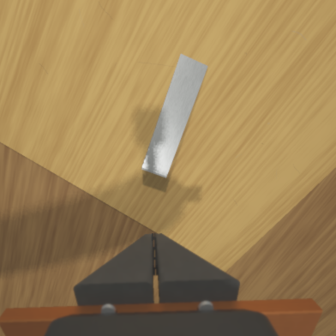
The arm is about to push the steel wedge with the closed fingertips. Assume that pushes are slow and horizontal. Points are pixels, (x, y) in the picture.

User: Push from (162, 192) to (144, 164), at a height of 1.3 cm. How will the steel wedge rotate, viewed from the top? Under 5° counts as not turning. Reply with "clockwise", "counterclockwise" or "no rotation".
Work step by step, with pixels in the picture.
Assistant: In the picture, it goes mostly up.
The center of mass is at (167, 134).
The push's line passes left of the center of mass.
Pushing up, left of the center of mass, turns it clockwise.
Answer: clockwise
